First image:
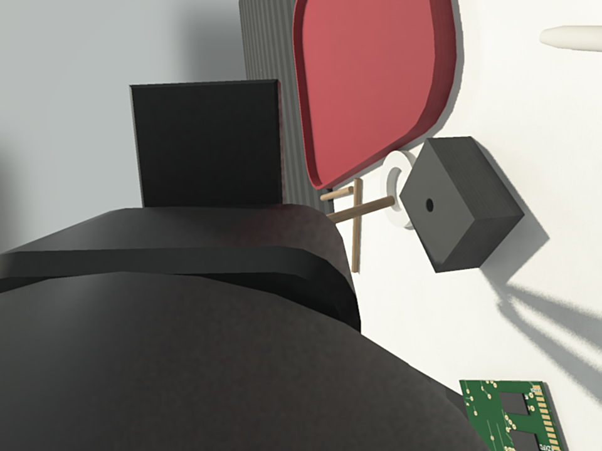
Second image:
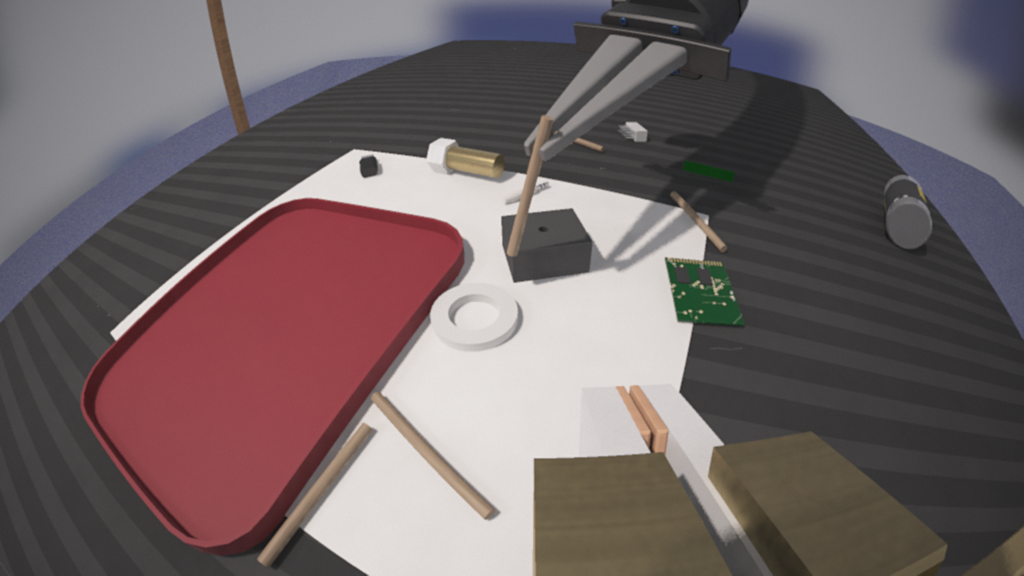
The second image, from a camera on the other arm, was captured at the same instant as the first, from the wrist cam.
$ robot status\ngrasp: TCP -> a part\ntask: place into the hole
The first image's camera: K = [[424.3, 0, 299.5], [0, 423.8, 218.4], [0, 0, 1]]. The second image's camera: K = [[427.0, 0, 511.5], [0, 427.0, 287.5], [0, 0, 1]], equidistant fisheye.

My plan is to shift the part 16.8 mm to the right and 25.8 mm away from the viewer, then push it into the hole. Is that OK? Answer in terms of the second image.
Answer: Not yet. Tilt the part's rear end 13 deg to the left, pivoting on its tip. Then make that move, and push it straight in.
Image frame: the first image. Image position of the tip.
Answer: [391, 200]
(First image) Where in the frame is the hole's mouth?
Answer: [429, 205]
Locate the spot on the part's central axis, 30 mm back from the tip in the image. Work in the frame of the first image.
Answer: [339, 217]
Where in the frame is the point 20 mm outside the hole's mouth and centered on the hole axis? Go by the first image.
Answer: [385, 209]
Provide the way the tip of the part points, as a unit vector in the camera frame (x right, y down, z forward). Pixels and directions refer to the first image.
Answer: [0.89, -0.27, 0.36]
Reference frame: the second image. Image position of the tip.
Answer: [511, 253]
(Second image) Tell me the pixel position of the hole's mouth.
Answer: [543, 228]
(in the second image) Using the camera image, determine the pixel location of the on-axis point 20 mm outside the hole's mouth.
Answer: [544, 197]
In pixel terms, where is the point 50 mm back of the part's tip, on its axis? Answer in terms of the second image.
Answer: [535, 163]
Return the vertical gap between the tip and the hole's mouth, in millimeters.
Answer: 1.9 mm
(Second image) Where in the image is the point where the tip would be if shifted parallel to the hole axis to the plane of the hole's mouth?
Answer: [512, 256]
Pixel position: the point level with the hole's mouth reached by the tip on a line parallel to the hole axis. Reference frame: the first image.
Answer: [395, 200]
